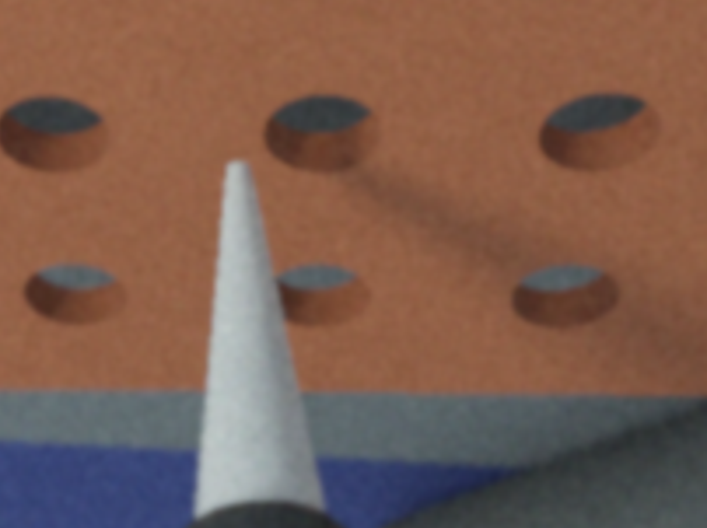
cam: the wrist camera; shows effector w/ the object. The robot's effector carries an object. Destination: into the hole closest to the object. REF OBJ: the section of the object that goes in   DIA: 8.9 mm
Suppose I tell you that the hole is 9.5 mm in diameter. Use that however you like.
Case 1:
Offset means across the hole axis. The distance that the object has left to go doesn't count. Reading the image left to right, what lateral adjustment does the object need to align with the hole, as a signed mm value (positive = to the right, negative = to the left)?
+6.6 mm
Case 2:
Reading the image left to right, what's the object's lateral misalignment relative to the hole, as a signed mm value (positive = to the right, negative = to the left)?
-6.6 mm
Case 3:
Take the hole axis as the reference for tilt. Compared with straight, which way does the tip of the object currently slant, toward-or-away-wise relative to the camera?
Toward the camera
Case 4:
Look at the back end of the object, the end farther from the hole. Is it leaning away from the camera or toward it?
Away
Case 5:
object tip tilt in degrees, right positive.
-3
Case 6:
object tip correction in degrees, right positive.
3
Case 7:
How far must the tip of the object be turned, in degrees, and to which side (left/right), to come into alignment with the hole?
3 degrees, right
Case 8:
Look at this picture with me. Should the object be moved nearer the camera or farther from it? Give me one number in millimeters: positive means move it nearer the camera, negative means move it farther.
-2.5 mm
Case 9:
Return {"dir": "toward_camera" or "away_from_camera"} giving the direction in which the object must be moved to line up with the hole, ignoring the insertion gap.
{"dir": "away_from_camera"}
